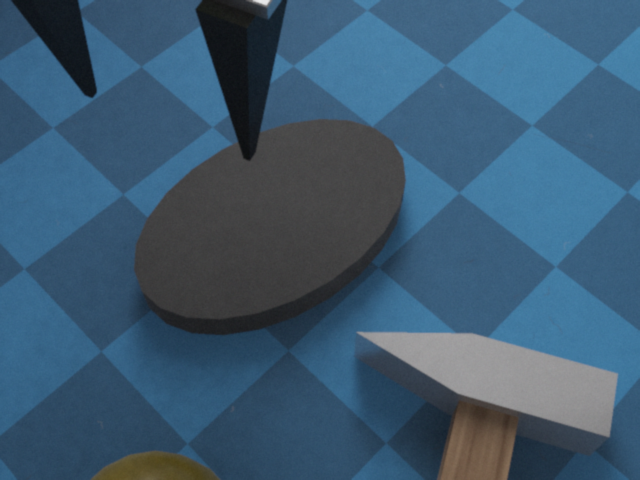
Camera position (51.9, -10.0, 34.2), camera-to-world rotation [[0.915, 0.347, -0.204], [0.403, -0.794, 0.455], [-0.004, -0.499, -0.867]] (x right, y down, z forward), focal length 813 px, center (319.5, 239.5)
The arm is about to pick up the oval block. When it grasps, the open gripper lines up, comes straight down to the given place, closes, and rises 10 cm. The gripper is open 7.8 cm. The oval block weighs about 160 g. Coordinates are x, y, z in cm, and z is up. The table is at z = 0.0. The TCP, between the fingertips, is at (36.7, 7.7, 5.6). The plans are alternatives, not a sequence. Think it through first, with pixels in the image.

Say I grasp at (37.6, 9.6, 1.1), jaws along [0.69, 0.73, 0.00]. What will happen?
Open fingertips: (142, 185) and (290, 135)
Their height above the table: 1.1 cm
Way in: a finger hits the oval block at (289, 125).
Answer: A finger hits the oval block on the way in.

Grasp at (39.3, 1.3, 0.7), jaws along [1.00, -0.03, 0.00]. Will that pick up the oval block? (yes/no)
Open fingertips: (96, 281) and (244, 349)
Their height above the table: 0.7 cm
Way in: clear.
The fingers overlap it by 1.1 cm from their tips.
They only catch its edge, so the first finger pushes it aside.
Answer: no
